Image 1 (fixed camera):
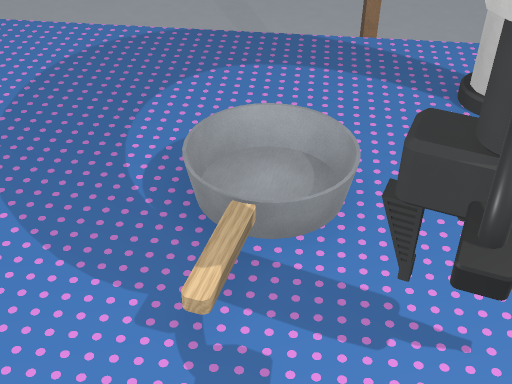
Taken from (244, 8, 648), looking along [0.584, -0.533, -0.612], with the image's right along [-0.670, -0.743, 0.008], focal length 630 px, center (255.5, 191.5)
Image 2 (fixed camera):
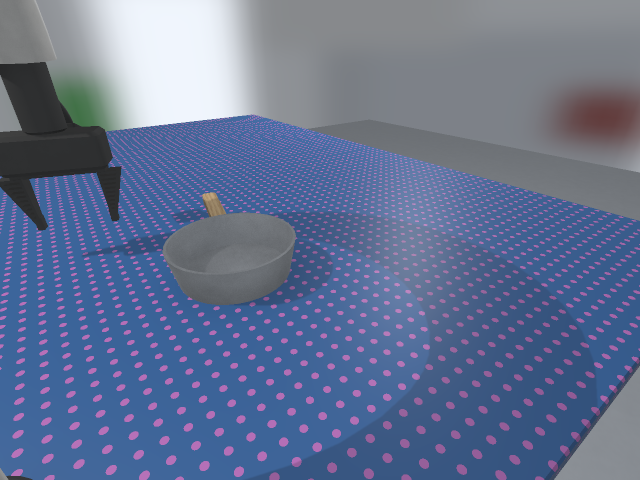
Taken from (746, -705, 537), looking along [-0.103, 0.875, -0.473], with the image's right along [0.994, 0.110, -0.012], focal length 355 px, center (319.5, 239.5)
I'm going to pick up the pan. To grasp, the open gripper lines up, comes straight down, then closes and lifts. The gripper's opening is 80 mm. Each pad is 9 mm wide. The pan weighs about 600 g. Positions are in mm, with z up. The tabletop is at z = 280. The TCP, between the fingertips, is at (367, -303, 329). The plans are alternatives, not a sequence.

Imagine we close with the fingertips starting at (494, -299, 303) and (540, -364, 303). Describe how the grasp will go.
It swings in the fingers, since they grip too far from its center of mass.

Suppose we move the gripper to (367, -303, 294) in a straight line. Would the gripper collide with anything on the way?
No
